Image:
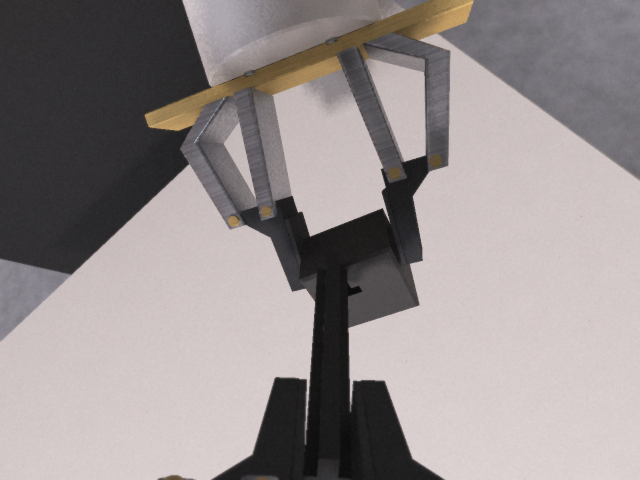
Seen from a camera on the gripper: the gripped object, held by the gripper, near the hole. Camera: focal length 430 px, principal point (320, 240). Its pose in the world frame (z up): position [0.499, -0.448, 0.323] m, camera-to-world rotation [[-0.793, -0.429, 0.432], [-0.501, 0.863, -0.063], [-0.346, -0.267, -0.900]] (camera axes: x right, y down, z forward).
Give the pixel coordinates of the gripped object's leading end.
(332, 263)
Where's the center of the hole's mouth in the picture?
(343, 286)
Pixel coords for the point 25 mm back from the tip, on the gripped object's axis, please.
(331, 311)
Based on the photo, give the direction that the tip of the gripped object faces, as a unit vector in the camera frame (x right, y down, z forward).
[0.04, -0.57, 0.82]
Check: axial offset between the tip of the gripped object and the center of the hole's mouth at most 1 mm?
yes
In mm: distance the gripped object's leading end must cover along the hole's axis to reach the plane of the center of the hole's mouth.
0 mm
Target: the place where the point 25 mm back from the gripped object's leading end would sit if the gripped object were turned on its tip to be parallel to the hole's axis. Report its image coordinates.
(333, 314)
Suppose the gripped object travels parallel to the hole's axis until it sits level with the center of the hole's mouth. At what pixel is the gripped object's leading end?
(332, 262)
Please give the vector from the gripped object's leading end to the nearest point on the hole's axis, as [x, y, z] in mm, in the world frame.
[-4.3, 5.7, -10.6]
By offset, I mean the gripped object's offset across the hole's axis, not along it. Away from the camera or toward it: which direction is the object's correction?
Away from the camera.
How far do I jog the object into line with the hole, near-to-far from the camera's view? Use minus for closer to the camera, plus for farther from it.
+12 mm
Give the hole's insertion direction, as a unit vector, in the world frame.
[0.60, -0.58, -0.55]
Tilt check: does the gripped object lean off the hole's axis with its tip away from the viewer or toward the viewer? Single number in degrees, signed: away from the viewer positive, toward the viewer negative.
3
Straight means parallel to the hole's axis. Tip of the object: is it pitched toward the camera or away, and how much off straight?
Away, 3°
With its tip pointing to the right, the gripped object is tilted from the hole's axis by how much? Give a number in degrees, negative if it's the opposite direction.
2
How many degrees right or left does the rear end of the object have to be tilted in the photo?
2° right.
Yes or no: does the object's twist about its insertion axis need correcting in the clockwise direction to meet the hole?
No
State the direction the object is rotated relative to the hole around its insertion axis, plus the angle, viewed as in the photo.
clockwise, 28°
